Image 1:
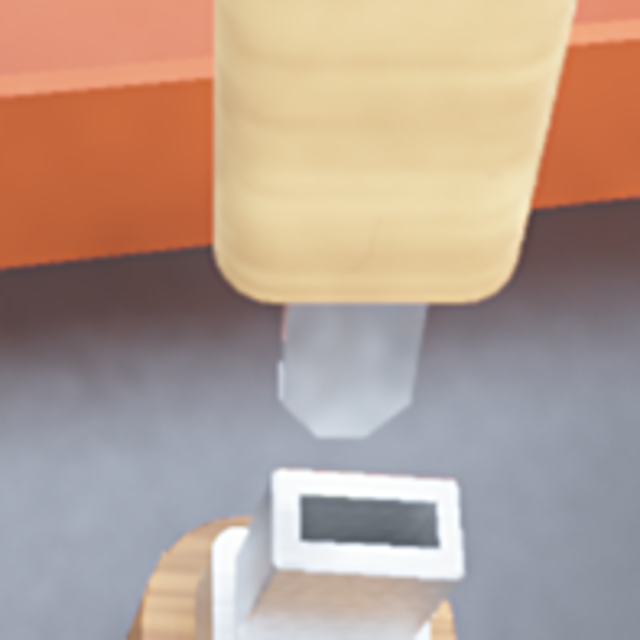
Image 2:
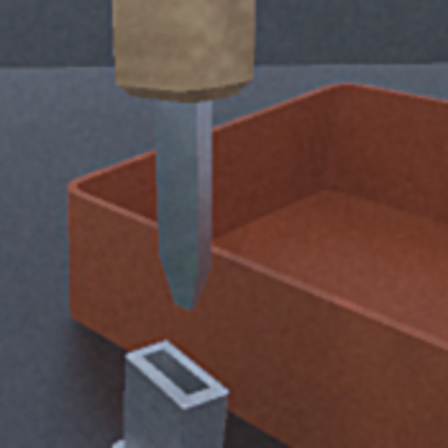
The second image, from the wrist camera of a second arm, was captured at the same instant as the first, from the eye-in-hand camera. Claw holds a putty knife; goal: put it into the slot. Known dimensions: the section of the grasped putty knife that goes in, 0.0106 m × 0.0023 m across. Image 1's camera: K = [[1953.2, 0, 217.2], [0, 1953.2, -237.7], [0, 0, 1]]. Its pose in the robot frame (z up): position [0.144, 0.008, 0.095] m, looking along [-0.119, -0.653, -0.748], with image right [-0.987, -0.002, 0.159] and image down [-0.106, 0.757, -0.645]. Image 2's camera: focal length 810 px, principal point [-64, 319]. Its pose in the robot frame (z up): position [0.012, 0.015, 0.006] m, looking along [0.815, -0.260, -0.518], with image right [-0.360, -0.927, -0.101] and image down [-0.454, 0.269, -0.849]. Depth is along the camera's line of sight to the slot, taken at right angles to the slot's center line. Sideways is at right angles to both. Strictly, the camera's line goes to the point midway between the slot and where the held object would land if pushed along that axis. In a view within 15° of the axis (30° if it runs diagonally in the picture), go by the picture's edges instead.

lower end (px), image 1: [340, 430]
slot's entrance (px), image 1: [369, 521]
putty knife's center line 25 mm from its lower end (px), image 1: [356, 292]
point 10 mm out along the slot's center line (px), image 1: [395, 479]
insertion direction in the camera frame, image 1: [-0.16, 0.64, 0.75]
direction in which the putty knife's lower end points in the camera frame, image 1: [0.00, 0.67, 0.74]
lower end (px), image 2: [184, 306]
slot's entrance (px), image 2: [175, 371]
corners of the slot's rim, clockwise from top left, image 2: [141, 355], [163, 348], [211, 387], [187, 395]
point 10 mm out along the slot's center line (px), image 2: [178, 319]
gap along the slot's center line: 8.9 mm
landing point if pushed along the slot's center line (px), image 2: [181, 351]
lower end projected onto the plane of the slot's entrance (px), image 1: [320, 468]

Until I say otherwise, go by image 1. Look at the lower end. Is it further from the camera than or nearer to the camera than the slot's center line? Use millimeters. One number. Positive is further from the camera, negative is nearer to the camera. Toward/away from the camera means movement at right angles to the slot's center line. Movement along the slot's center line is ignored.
1.5

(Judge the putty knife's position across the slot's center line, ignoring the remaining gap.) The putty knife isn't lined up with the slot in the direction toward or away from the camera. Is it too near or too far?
Too far

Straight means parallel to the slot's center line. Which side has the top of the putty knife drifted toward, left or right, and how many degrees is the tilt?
Left, 9°

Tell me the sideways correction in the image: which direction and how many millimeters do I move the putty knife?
Right, 5.9 mm

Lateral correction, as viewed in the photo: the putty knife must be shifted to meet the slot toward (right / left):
Right
